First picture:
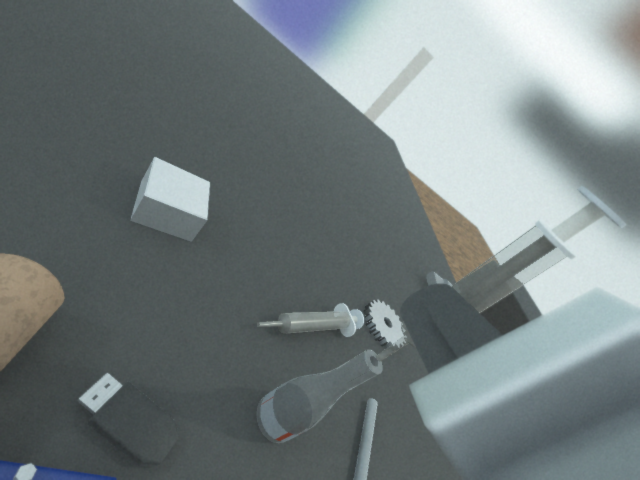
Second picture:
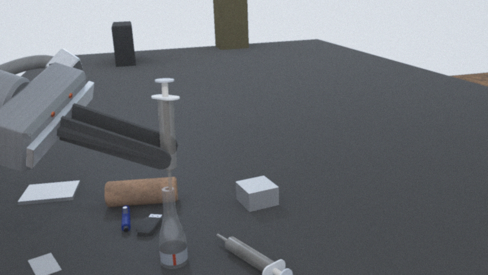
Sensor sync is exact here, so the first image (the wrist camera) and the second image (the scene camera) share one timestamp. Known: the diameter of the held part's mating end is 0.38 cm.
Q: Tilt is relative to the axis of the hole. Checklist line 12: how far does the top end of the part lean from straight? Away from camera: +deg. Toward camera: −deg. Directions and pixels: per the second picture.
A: 3°
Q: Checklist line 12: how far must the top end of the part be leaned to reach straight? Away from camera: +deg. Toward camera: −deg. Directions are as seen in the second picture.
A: -3°
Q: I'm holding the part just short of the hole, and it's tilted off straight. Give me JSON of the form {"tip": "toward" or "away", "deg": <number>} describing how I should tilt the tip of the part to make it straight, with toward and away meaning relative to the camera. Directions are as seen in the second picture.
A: {"tip": "away", "deg": 3}
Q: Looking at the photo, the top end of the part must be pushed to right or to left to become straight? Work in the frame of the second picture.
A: left
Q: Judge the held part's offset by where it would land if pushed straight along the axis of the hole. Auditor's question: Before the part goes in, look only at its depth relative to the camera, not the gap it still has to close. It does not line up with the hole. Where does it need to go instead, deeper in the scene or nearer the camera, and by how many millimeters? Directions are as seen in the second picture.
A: Deeper in the scene, 3.0 mm
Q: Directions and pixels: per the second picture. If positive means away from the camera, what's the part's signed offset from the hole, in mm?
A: -3.0 mm
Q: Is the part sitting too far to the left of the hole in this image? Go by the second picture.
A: No
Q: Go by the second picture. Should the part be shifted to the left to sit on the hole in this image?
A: Yes
